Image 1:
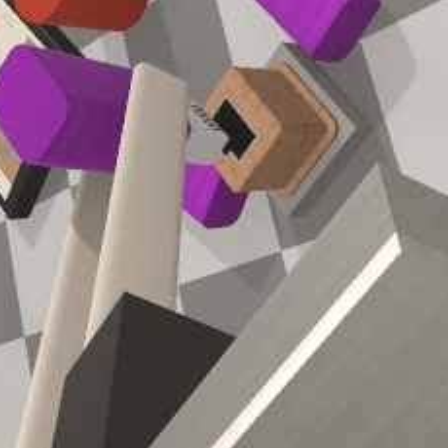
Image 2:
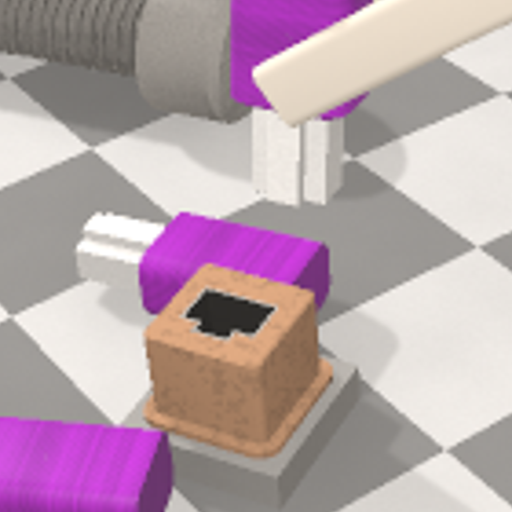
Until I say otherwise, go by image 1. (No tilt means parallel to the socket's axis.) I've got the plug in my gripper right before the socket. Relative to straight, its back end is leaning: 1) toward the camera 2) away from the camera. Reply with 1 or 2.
1

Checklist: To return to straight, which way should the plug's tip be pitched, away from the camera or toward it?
The tip should be pitched 7° toward the camera.

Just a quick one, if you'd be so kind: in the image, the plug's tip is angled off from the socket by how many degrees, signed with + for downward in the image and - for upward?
+6°

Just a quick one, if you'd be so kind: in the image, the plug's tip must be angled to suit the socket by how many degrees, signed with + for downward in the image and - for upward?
-6°

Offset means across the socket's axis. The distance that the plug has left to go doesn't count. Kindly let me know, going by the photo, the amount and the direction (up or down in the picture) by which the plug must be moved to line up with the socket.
Up, 0.8 mm

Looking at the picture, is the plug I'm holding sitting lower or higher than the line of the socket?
lower

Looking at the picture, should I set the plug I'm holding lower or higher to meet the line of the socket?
higher

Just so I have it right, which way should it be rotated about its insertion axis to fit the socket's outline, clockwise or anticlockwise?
Clockwise

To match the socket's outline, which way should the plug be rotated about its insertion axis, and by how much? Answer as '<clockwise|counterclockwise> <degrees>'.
clockwise 5

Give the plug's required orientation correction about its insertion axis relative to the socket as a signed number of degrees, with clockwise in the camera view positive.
5°

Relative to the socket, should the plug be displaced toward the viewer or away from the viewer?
Away from the viewer

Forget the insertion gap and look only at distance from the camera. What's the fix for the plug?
Move it away from the camera.

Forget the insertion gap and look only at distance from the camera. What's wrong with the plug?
Too close to the camera.
